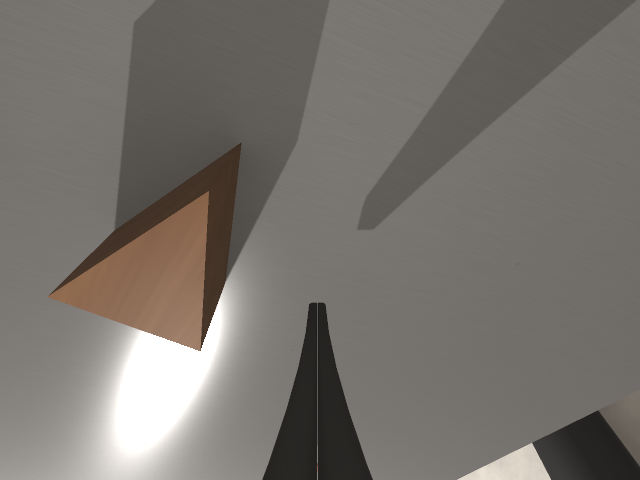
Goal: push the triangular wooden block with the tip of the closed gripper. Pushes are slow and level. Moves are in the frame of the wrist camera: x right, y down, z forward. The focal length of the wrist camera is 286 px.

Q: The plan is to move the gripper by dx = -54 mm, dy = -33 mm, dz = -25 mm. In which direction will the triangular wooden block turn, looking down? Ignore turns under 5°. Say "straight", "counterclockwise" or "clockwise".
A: counterclockwise

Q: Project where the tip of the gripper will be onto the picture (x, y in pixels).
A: (149, 223)
